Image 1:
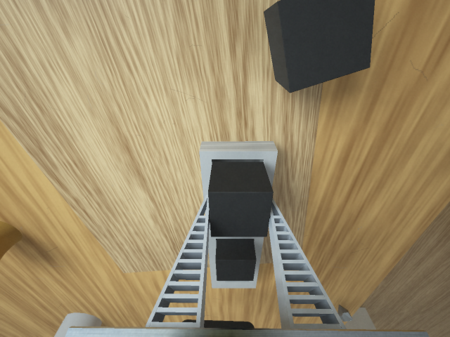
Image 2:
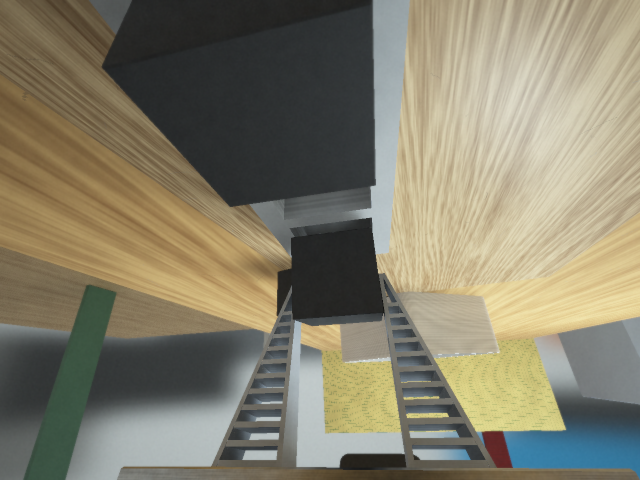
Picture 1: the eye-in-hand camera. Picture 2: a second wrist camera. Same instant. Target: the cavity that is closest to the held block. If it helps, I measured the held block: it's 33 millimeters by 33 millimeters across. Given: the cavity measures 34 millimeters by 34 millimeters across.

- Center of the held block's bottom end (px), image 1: (237, 182)
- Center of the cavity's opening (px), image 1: (236, 180)
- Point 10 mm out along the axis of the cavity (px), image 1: (237, 189)
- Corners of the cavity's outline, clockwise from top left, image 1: (211, 159), (263, 159), (259, 198), (213, 198)
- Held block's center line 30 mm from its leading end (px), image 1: (239, 213)
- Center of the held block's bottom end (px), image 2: (336, 246)
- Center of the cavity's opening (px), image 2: (335, 240)
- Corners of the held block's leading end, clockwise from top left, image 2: (290, 237), (371, 227), (372, 253), (308, 260)
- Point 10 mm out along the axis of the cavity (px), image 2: (337, 260)
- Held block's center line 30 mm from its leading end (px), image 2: (341, 313)
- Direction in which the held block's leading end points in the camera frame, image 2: [-0.05, -0.93, 0.37]
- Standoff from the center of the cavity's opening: 3.0 mm
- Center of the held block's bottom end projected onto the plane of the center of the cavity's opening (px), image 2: (335, 240)
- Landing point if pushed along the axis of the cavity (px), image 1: (236, 179)
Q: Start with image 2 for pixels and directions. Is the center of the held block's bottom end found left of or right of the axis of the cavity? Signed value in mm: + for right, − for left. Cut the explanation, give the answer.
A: 0.0
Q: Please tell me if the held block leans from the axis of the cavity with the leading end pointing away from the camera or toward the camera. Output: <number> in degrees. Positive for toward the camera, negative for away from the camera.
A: 3
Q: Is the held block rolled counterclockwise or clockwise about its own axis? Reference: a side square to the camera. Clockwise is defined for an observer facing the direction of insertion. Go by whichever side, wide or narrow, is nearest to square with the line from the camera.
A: Counterclockwise
